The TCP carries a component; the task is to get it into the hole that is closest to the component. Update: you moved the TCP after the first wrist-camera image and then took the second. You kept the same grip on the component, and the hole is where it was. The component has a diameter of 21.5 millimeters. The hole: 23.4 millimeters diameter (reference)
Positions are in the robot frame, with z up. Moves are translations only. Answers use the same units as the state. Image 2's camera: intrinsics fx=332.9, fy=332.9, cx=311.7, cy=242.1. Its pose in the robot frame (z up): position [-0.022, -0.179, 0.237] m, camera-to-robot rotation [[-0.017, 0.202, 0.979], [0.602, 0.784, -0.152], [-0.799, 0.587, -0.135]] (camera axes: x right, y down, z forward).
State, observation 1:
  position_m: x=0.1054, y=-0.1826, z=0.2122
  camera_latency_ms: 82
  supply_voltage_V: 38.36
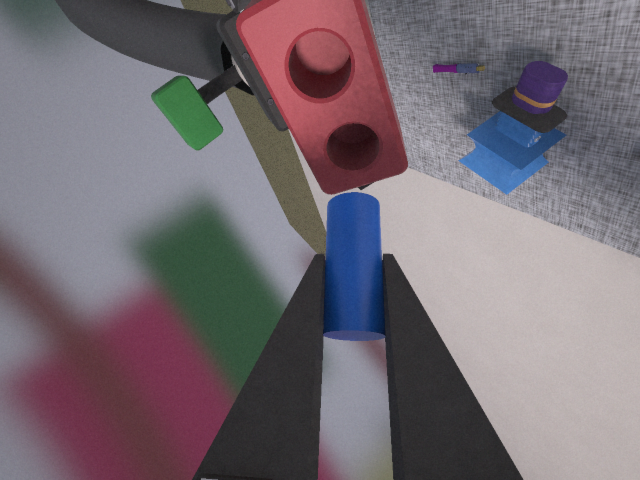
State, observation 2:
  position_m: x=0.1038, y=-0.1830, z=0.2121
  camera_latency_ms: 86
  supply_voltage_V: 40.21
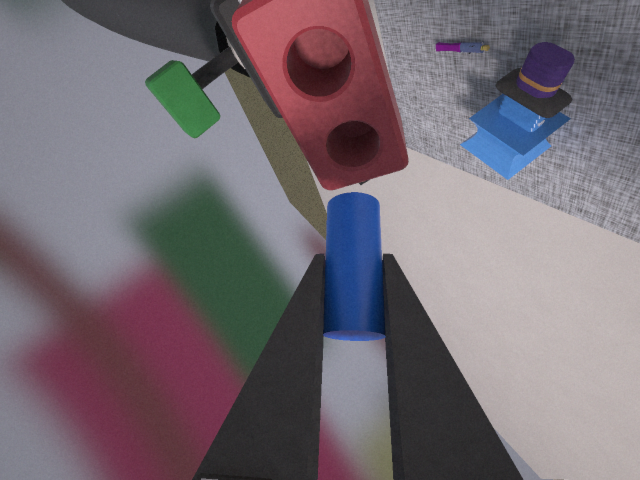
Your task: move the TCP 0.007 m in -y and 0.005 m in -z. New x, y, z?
x=0.1038, y=-0.1900, z=0.2071

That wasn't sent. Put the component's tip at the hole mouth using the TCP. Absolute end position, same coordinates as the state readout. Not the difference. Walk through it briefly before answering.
Now at x=0.1038, y=-0.1830, z=0.2121
Move by x=0.0016, y=-0.0214, z=-0.0170
x: 0.1038 + 0.0016 = 0.1054
y: -0.1830 - 0.0214 = -0.2044
z: 0.2121 - 0.0170 = 0.1951
So: x=0.1054, y=-0.2044, z=0.1951

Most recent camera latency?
86 ms
